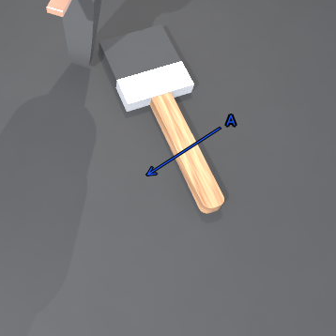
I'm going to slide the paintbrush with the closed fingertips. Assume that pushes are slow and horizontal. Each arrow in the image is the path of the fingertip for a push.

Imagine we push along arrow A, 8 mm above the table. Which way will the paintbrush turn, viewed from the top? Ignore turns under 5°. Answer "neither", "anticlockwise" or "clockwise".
clockwise
